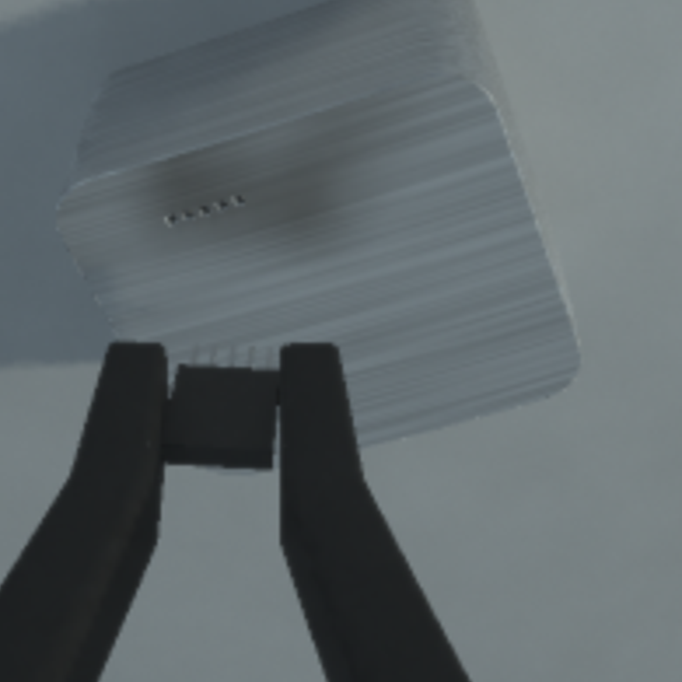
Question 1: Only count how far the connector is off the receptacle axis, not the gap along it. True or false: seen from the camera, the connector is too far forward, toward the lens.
False

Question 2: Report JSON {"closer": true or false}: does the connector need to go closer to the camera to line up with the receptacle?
{"closer": true}

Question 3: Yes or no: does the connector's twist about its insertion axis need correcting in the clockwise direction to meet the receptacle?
No

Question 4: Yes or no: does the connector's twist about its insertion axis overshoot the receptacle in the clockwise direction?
Yes

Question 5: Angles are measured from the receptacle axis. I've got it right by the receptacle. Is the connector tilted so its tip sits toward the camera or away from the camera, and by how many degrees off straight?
Tip away from the camera, 3°

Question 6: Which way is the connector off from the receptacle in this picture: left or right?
right

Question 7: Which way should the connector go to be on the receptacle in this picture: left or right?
left
